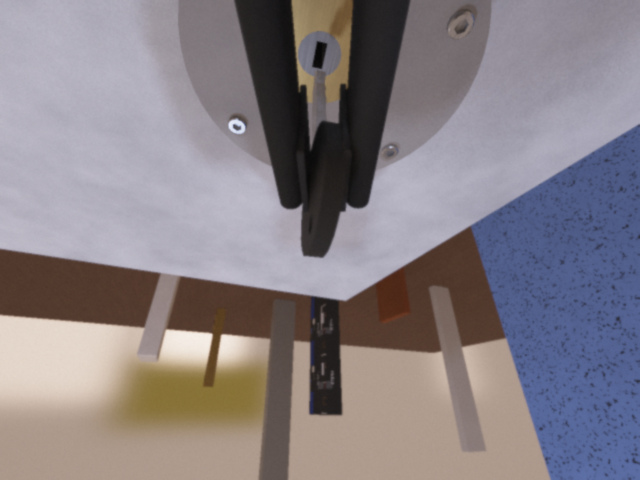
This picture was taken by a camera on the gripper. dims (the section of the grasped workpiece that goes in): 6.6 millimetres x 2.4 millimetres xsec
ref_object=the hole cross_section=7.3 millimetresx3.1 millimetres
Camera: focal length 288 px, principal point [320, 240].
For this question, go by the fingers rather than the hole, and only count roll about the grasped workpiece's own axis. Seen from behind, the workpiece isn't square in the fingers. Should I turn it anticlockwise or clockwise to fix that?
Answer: anticlockwise

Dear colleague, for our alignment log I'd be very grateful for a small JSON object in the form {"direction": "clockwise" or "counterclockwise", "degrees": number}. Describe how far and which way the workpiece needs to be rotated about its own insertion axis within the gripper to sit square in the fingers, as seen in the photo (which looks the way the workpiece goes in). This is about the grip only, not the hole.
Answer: {"direction": "counterclockwise", "degrees": 13.5}

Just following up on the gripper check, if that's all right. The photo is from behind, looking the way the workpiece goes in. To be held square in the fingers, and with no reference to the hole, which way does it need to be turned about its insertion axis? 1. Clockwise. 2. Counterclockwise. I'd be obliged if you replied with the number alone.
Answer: 2
